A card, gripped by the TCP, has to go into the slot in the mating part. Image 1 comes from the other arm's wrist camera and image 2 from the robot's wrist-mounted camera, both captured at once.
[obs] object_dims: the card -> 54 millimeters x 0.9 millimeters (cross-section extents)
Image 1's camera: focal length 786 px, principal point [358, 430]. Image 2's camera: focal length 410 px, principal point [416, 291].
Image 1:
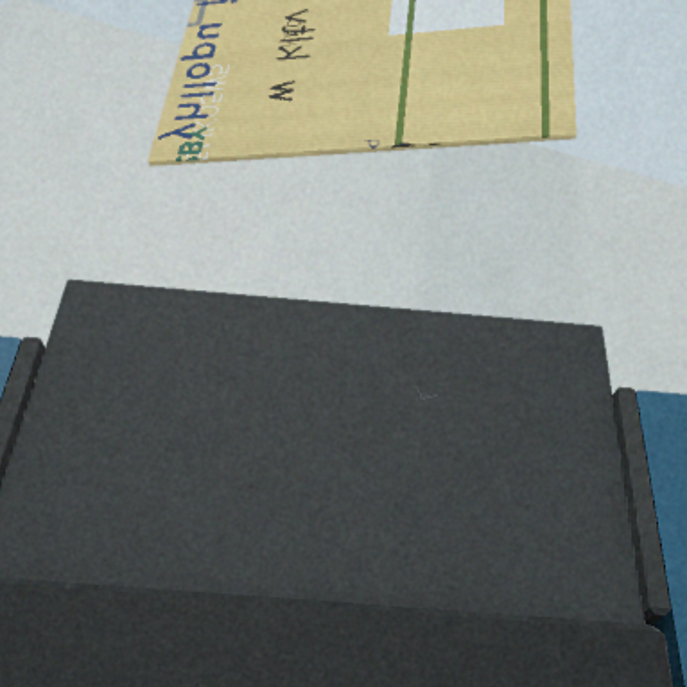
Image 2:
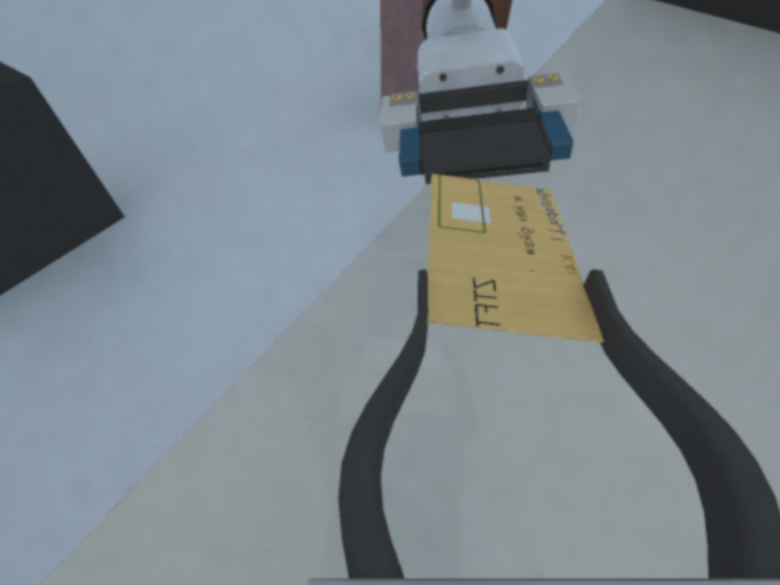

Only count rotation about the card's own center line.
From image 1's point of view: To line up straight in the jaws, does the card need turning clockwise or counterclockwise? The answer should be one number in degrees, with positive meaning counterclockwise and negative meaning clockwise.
-7

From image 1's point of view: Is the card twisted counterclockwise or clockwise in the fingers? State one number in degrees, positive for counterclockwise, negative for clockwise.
7
